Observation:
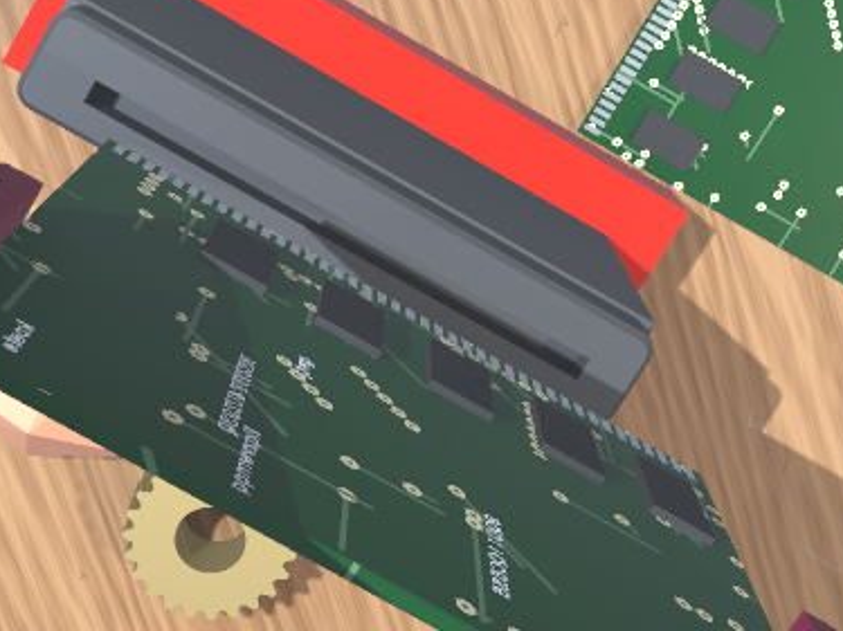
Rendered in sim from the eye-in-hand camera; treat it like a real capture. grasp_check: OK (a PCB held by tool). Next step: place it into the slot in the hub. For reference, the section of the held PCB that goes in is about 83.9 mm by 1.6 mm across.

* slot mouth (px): (341, 233)
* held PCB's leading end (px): (407, 314)
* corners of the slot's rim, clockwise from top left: (95, 80), (590, 359), (576, 379), (83, 102)
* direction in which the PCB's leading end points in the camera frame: [0.00, -0.18, 0.98]
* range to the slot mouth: 22.0 cm
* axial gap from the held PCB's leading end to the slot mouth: 42.0 mm
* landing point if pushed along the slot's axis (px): (402, 223)
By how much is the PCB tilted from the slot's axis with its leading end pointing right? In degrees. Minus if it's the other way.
1
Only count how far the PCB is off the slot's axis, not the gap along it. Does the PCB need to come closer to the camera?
No.
